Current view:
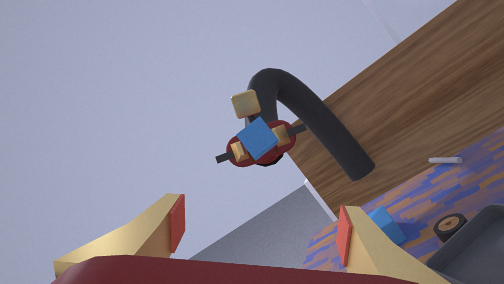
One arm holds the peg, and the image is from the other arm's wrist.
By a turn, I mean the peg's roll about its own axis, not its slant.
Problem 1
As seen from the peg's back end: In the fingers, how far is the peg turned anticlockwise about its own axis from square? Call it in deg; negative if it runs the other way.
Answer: -17

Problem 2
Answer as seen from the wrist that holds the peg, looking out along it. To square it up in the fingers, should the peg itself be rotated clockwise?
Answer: No

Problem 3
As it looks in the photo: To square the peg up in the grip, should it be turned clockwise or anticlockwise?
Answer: Clockwise

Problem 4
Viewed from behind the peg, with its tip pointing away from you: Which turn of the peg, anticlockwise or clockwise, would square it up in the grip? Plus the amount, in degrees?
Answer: Anticlockwise, 17°
